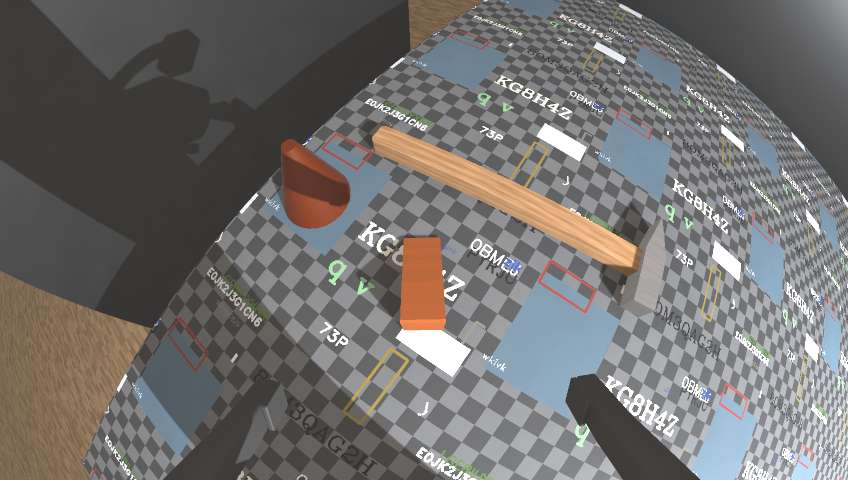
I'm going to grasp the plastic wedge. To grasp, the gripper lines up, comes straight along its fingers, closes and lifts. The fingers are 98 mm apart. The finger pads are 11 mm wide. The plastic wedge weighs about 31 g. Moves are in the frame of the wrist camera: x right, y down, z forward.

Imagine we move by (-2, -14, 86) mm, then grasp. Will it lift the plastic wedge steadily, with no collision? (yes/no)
no
